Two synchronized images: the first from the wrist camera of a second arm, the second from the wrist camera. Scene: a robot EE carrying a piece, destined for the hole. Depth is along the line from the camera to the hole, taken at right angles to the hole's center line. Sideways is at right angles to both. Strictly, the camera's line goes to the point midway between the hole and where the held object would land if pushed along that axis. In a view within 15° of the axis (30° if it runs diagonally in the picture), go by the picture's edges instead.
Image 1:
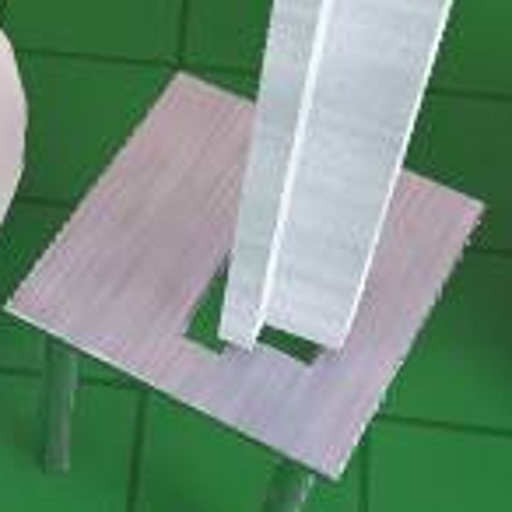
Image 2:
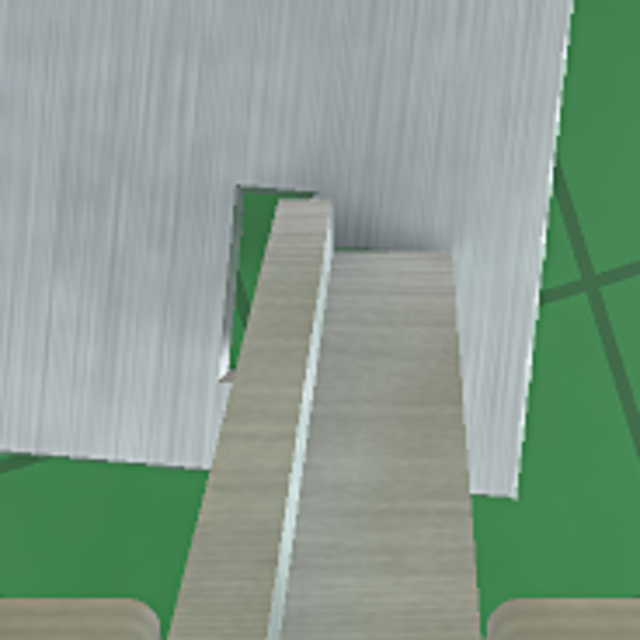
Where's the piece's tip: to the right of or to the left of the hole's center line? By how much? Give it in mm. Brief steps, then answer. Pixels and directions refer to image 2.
Tip at (365, 283), hole at (328, 293)
Gap along the axis ≈ 0.4 mm
Pushed straight in, it lands at (365, 282)
Its miss has a component of 37.8 px right
Scale that way ≈ 12.16 px/mm
Offset = 37.8 / 12.16 = 3.1 mm
Answer: Right, 3.1 mm
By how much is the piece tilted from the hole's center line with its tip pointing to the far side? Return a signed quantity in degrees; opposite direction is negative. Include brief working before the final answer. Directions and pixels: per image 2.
If it were straight, the piece would be seen about 15° from end-on
It's seen about 15° from end-on
Its back end leans 15 - 15 = 0°
Answer: 0
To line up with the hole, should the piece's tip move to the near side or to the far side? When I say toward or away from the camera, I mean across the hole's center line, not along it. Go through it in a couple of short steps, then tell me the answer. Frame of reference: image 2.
Image 2: tip at (365, 283), hole at (328, 293)
Image 1: tip at (291, 315), hole at (265, 314)
Let g be the gap along the axis, d the offset away from image 2's camera, and s the offset to the right in image 2
s ≈ 3.1 mm
In image 2 it looks -0.8 mm out along the axis: 0.27 g + 0.96 d - 0.03 s = -0.8
In image 1 it looks 0.7 mm out along the axis: 0.56 g - 0.83 d - 0.08 s = 0.7
Solving: g = 0.4 mm, d = -0.9 mm
Answer: Far side
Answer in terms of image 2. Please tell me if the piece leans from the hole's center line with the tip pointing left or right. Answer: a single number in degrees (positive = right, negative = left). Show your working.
Tip at (365, 283)
50 mm back along its center line: (349, 505)
If it were straight, that would be at (381, 506)
The difference has a component of 31.7 px left
At about 16.68 px/mm, that's 31.7 / 16.68 = 1.9 mm
Its back end leans asin(1.9 / 50) = 2° that way, so its tip points right
Answer: 2
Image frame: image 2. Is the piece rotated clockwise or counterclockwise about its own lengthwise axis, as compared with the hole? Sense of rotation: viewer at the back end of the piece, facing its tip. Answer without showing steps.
Counterclockwise
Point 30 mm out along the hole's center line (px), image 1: (307, 165)
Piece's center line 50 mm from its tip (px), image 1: (361, 27)
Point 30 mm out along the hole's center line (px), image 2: (328, 411)
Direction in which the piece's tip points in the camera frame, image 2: [0.04, -0.15, 0.99]
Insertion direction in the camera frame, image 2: [0.00, -0.16, 0.99]
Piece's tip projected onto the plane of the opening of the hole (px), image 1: (290, 317)
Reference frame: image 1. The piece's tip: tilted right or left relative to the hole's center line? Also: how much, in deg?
Right, 2°
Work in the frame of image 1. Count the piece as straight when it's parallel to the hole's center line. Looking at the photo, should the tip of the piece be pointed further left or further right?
It should be pointed further left.
